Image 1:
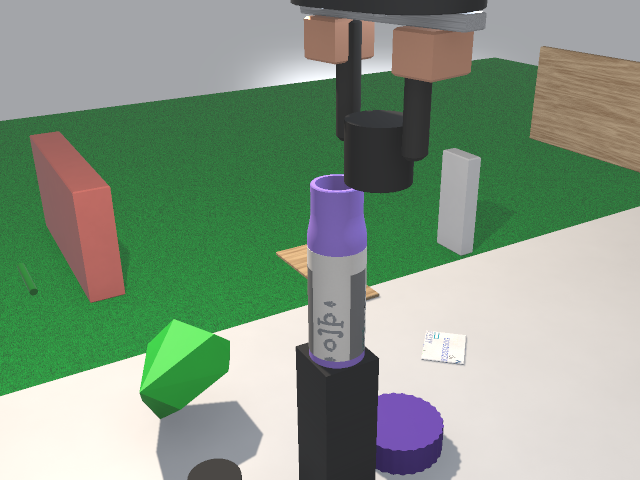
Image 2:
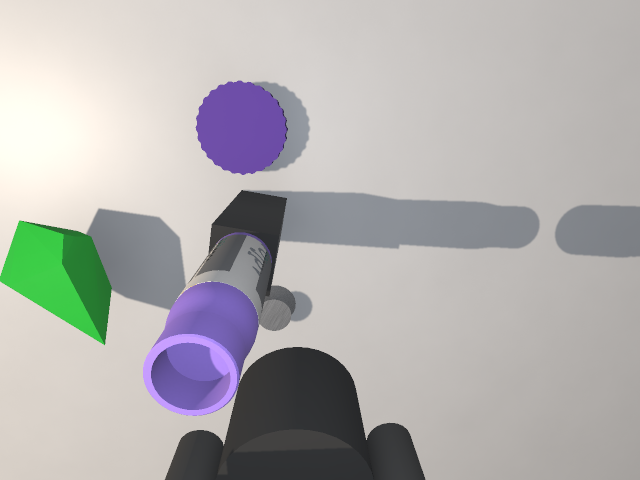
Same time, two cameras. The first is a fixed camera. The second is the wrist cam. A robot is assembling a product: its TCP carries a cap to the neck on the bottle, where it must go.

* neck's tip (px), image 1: (337, 182)
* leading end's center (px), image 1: (378, 181)
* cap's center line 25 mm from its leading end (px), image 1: (379, 124)
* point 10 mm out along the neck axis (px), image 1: (337, 162)
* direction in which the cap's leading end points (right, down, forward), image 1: [0.01, 0.91, 0.41]
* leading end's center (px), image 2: (297, 399)
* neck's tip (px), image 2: (190, 377)
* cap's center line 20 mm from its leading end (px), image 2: (295, 463)
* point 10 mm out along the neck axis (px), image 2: (180, 402)
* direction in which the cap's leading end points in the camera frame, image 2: [-0.04, -0.30, 0.95]
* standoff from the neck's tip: 8.3 mm
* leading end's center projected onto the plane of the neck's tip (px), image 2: (297, 379)
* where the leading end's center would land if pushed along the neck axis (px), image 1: (377, 199)
